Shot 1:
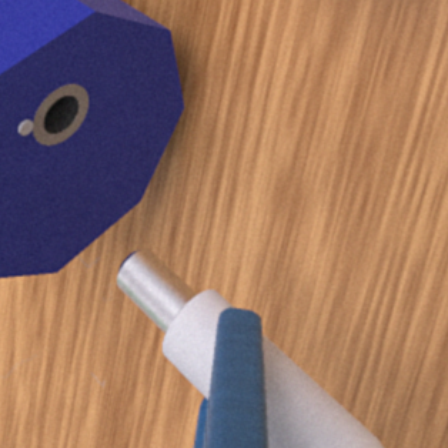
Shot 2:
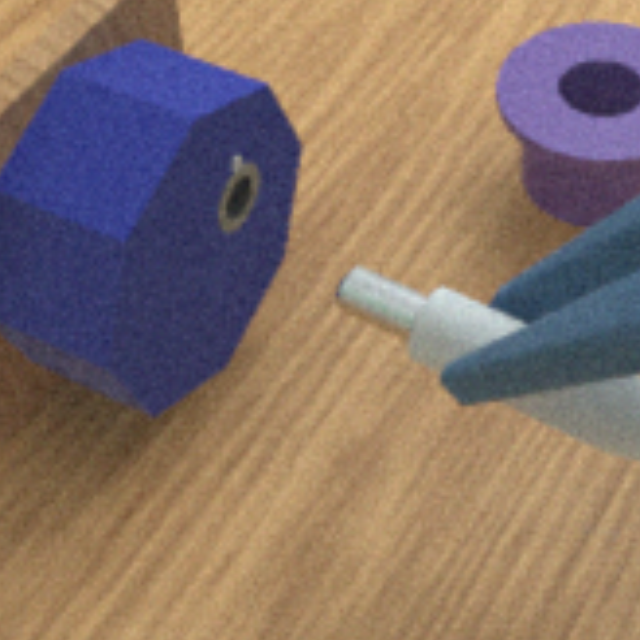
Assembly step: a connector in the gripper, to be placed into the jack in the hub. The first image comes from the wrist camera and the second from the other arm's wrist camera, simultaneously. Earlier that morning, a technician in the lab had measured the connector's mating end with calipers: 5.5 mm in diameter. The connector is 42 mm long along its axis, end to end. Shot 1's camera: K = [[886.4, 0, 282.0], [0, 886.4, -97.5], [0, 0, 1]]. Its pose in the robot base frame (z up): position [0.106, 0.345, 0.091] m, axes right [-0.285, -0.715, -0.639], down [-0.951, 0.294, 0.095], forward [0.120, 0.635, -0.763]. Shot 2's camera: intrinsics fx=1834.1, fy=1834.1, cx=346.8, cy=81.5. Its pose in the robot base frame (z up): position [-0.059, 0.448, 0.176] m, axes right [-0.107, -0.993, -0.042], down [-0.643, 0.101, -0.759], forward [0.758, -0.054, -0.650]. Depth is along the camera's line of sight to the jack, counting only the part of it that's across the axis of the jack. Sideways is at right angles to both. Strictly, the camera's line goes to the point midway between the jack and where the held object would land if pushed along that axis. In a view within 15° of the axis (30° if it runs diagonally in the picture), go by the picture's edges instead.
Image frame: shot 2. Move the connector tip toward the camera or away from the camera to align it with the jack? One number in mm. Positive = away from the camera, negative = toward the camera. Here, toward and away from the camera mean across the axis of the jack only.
8.2
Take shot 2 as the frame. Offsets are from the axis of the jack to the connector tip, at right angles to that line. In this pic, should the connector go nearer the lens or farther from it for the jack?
Farther
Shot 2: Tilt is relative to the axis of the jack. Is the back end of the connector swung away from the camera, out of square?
No
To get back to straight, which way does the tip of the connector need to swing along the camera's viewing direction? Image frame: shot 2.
Toward the camera
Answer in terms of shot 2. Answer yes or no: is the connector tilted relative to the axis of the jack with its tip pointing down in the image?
no
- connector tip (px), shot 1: [130, 264]
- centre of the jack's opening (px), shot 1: [61, 114]
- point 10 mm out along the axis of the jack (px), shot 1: [107, 150]
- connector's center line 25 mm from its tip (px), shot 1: [280, 409]
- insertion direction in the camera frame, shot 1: [-0.74, -0.32, 0.58]
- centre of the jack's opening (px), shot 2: [238, 197]
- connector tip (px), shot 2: [345, 285]
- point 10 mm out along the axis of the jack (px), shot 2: [309, 224]
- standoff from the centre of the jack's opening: 20.4 mm
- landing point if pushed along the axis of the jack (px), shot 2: [195, 225]
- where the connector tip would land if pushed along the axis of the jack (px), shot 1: [33, 179]
